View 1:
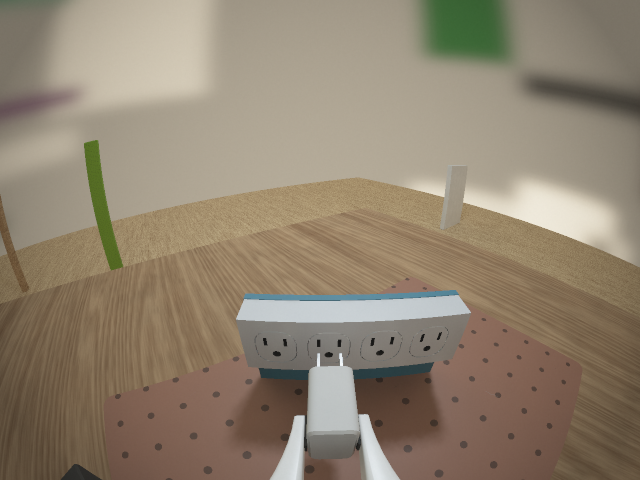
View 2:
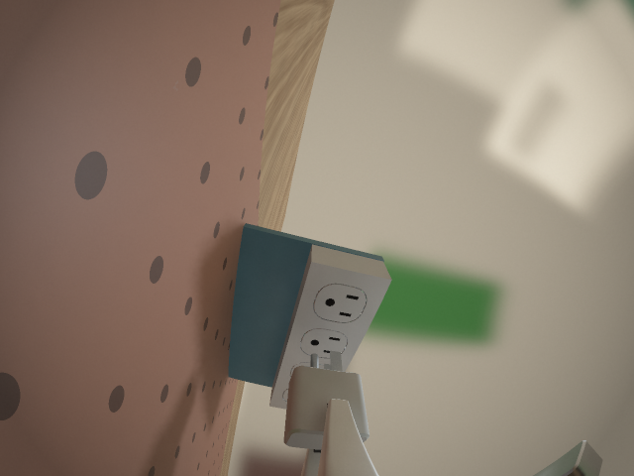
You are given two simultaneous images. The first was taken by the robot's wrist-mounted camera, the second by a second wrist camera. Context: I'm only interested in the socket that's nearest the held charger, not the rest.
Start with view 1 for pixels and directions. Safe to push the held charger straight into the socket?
Yes. It's lined up and straight, so push it straight in.
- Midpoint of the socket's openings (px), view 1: x=328, y=348
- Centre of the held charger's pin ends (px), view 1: x=329, y=362
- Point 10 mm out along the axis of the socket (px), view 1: x=329, y=360
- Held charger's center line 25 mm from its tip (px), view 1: x=330, y=396
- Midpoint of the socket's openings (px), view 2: x=323, y=344
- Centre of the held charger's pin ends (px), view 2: x=323, y=357
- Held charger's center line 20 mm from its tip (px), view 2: x=324, y=383
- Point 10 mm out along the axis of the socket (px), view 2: x=324, y=356
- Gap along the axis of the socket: 11.0 mm
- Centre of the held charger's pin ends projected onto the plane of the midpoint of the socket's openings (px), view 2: x=323, y=344
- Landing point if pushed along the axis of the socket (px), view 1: x=328, y=349
